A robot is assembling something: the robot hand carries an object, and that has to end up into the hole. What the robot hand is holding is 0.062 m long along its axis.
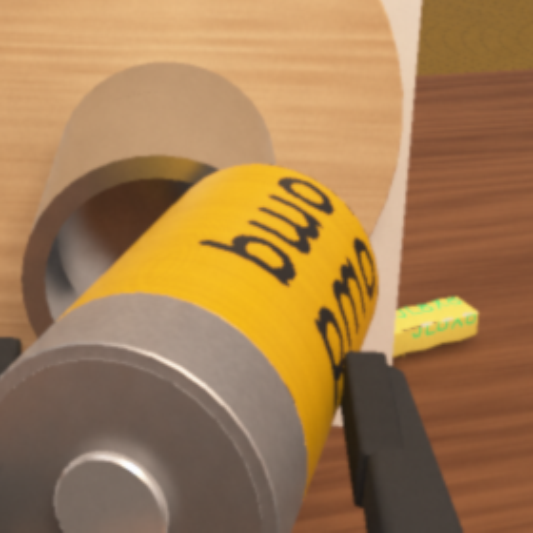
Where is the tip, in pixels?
(266, 272)

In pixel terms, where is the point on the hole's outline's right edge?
(270, 281)

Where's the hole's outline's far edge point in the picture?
(160, 384)

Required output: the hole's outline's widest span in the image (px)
225

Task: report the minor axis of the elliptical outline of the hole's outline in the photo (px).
205

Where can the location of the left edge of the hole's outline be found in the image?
(45, 285)

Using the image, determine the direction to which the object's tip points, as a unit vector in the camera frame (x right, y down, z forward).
[0.31, -0.13, 0.94]

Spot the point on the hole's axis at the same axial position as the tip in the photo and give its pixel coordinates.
(156, 306)

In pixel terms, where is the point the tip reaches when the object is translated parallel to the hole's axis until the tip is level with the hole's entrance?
(264, 250)

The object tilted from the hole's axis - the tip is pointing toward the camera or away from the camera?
away

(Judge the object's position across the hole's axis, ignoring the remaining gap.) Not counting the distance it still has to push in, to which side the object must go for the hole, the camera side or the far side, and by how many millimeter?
To the far side, 5.3 mm.

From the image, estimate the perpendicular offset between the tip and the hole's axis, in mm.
17.3
